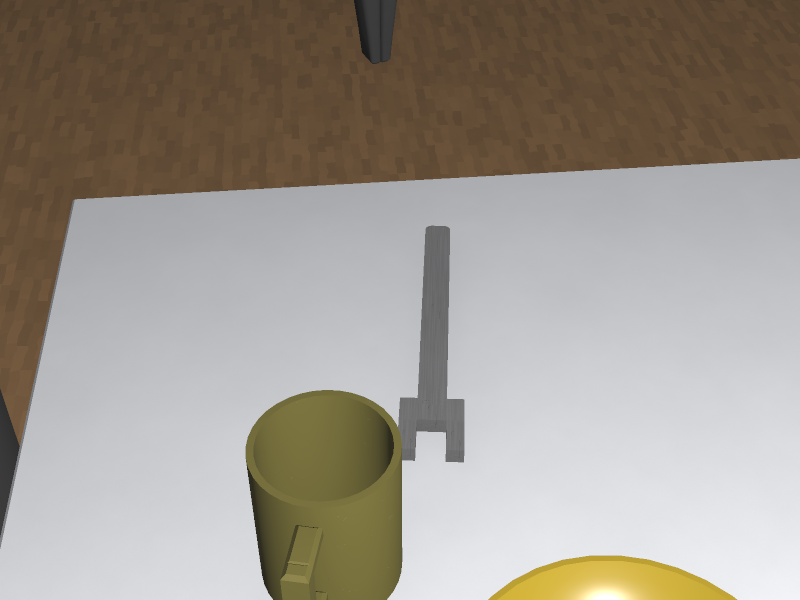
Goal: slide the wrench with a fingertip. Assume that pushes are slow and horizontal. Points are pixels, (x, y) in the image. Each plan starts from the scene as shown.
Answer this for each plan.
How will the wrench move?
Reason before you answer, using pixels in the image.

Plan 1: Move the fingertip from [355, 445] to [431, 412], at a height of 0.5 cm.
Center of mass: [434, 341]
Looking along the push, its line passes 4.8 cm right of the center of mass.
Pushing on the right turns it counterclockwise.
Answer: It slides, and turns counterclockwise by about 10° (seen from above).

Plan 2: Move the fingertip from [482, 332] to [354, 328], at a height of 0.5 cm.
Center of mass: [434, 341]
Looking along the push, its line passes 0.9 cm right of the center of mass.
Pushing on the right turns it counterclockwise.
Answer: It slides, and turns counterclockwise by about 35° (seen from above).

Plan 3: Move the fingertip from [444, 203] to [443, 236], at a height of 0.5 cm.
Center of mass: [434, 341]
Looking along the push, its line passes 0.4 cm left of the center of mass.
That leaves almost no lever to turn it.
Answer: It slides along with almost no turn.

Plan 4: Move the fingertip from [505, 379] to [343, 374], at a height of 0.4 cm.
Center of mass: [434, 341]
Looking along the push, its line passes 2.9 cm left of the center of mass.
Pushing on the left turns it clockwise.
Answer: It slides, and turns clockwise by about 35° (seen from above).

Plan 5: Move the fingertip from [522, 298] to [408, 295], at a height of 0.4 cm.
Center of mass: [434, 341]
Looking along the push, its line passes 4.2 cm right of the center of mass.
Pushing on the right turns it counterclockwise.
Answer: It slides, and turns counterclockwise by about 20° (seen from above).

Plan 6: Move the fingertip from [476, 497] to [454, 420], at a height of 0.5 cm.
Center of mass: [434, 341]
Looking along the push, its line passes 0.1 cm left of the center of mass.
That leaves almost no lever to turn it.
Answer: It slides along with almost no turn.
